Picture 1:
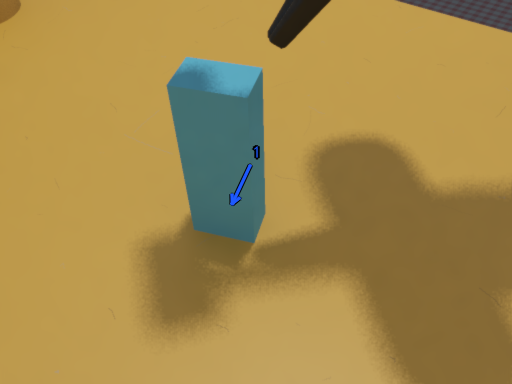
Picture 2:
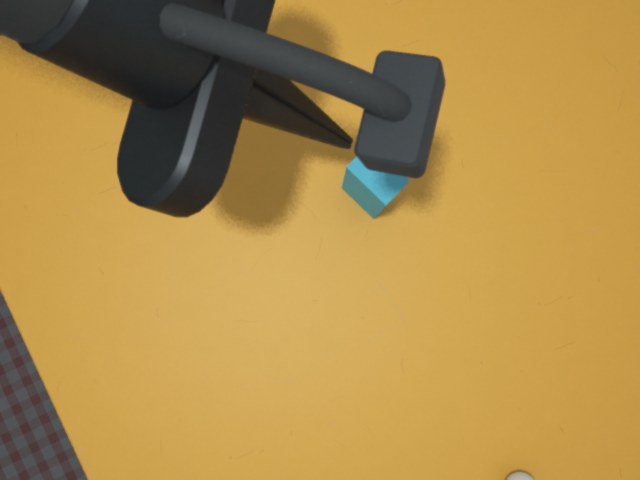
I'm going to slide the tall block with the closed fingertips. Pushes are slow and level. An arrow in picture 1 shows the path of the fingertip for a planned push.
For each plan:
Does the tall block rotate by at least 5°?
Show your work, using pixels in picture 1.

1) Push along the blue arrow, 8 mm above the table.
Center of mass: (223, 159)
Path: (250, 165) to (232, 203)
The line of the push goes through the center of mass.
That leaves almost no lever to turn it.
Answer: No
